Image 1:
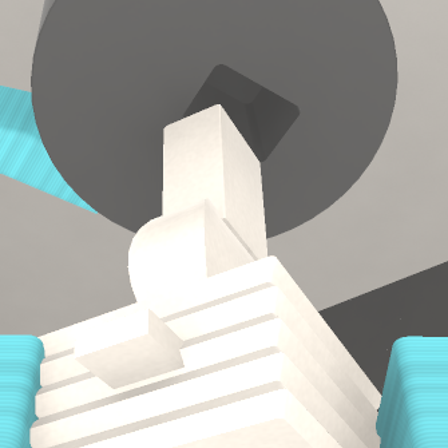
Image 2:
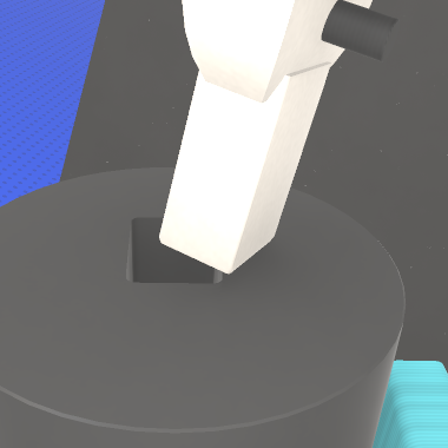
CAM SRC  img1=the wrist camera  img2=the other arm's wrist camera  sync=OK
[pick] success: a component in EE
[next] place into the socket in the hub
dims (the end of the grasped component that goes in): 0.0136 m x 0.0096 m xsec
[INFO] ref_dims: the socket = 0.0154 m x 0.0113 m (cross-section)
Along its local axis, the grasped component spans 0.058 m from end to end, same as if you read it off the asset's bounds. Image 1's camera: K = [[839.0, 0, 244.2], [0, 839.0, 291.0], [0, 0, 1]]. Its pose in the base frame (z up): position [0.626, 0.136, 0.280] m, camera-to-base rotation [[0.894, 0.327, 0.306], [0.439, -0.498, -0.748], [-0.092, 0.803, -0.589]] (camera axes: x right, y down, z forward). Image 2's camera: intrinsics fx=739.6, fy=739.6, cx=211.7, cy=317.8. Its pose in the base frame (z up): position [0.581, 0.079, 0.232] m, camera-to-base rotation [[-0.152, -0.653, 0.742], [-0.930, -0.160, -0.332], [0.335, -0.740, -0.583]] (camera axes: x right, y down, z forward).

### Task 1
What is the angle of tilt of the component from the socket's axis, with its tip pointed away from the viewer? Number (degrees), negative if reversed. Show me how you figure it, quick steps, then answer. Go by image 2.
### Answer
If it were straight, the component would be seen about 59° from end-on
It's seen about 65° from end-on
Its back end leans 65 - 59 = 6° away from the viewer, so its tip points toward the viewer
=> -6

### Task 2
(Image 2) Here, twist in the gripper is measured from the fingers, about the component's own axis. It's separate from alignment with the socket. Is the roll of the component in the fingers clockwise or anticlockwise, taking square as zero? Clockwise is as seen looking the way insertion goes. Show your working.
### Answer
Across its tip, its midline runs from [185, 226] to [251, 256]
Square in the fingers, that would run from [197, 223] to [240, 260]
So it's rolled about 28° anticlockwise
=> Anticlockwise

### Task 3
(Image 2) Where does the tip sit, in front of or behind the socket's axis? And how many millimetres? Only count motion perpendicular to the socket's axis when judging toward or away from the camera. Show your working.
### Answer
Image 2: tip at [217, 241], socket at [174, 248]
Image 1: tip at [213, 143], socket at [241, 115]
Let g be the gap along the axis, d the offset away from image 2's camera, and s the offset to the right in image 2
s ≈ 5.3 mm
In image 2 it looks 0.9 mm out along the axis: 0.85 g + 0.52 d - 0.02 s = 0.9
In image 1 it looks -5.0 mm across the axis (right is positive): 0.7 d - 0.72 s = -5.0
Solving: g = 2.2 mm, d = -1.7 mm
=> In front, 1.7 mm

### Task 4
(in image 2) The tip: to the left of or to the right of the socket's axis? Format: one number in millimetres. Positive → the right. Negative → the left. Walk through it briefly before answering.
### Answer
Tip at [217, 241], socket at [174, 248]
Gap along the axis ≈ 2.3 mm
Pushed straight in, it lands at [217, 257]
Its miss has a component of 43.0 px to the right
Scale that way ≈ 8.11 px/mm
Offset = 43.0 / 8.11 = 5.3 mm
=> 5.3

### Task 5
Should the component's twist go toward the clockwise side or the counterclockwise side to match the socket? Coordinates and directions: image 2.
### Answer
counterclockwise
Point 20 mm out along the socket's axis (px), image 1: [256, 188]
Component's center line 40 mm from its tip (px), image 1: [221, 368]
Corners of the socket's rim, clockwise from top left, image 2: [131, 217], [216, 218], [223, 283], [125, 282]
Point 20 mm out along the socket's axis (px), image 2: [176, 89]
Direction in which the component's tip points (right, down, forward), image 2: [-0.25, 0.82, 0.51]
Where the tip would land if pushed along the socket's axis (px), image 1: [211, 136]
